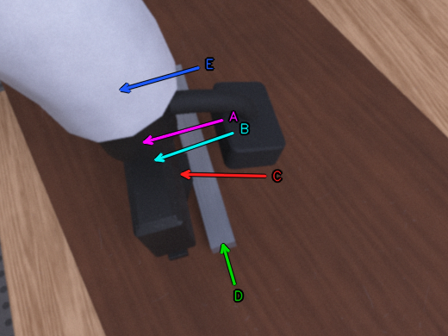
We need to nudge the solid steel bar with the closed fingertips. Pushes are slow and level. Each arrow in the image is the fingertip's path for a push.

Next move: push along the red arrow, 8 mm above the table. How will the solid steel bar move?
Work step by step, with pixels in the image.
The push goes from [265, 176] to [182, 174].
In the image, it goes mostly left.
The center of mass is at [195, 148].
The push's line passes below the center of mass.
Pushing left, below the center of mass, turns it clockwise.
Answer: It slides, and turns clockwise by about 20° (seen from above).
